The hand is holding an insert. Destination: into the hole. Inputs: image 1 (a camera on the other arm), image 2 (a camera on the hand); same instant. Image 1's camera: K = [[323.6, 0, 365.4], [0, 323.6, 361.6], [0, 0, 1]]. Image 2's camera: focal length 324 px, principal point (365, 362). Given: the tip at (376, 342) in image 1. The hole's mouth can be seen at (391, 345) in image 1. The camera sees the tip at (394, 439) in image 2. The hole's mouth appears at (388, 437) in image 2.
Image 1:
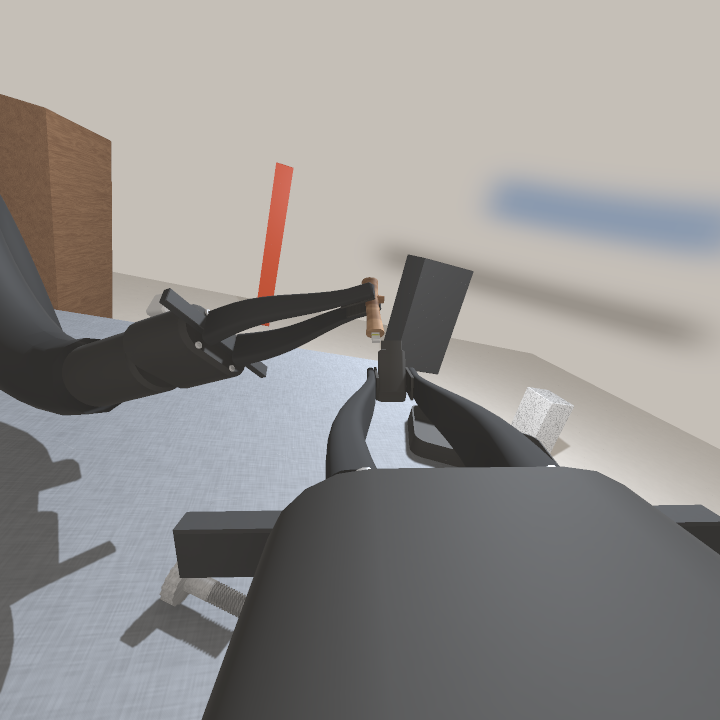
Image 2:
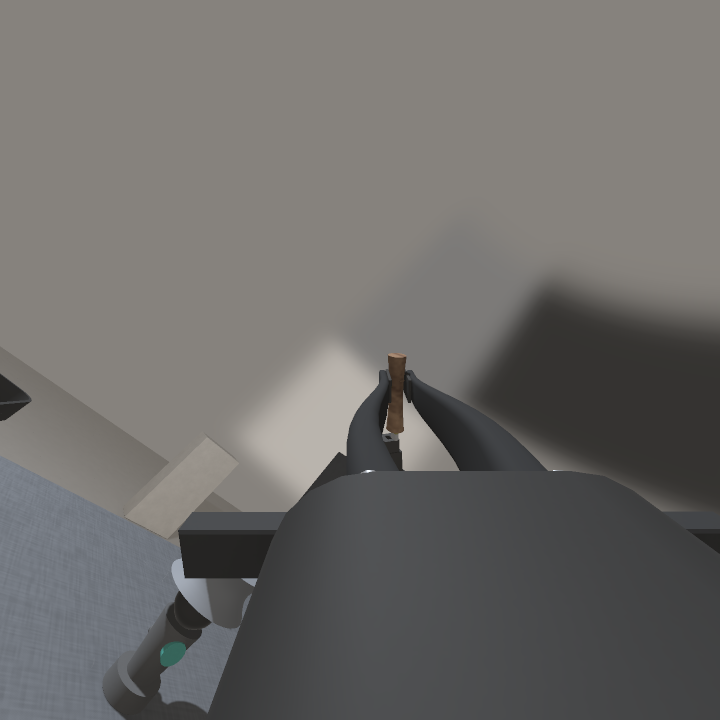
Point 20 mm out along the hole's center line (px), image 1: (390, 319)
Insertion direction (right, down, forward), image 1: [-0.03, 0.84, -0.54]
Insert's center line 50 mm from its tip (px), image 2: (397, 355)
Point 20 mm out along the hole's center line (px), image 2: (387, 405)
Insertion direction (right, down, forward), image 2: [0.03, 0.99, 0.15]
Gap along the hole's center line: 2.1 mm
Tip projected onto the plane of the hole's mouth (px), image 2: (394, 442)
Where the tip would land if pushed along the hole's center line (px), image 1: (376, 344)

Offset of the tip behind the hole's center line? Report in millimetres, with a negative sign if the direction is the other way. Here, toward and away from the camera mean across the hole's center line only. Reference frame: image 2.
-8.1

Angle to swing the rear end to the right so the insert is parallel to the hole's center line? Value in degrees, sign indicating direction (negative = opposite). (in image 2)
-2

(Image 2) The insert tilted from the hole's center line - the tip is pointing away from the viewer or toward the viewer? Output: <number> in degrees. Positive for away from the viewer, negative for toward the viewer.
5

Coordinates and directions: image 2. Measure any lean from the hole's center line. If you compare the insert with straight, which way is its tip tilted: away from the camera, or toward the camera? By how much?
Away from the camera, 5 degrees

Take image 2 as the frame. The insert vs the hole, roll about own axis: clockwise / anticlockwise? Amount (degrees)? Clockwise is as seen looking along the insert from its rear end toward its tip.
Hard to tell from this view: probably between 2° clockwise and 28° anticlockwise. A closer look or another angle would help.

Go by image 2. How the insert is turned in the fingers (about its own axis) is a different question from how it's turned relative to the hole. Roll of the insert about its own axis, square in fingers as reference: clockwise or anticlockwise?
Anticlockwise

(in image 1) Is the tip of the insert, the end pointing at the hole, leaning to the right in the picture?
Yes

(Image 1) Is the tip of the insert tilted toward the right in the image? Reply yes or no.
yes

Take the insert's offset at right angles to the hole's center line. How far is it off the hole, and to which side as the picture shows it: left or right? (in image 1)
8.9 mm to the left
